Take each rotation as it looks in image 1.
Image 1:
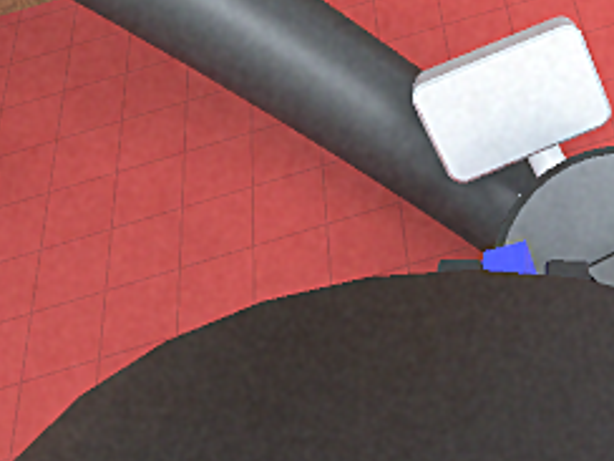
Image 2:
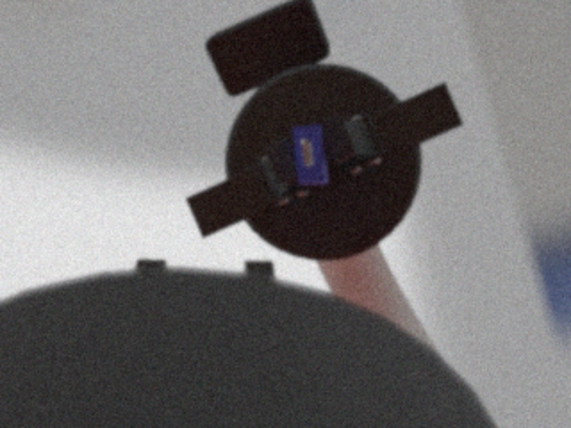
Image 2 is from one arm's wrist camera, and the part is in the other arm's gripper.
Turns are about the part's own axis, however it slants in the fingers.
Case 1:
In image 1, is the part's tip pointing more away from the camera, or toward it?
away
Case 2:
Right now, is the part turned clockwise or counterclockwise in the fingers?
counterclockwise
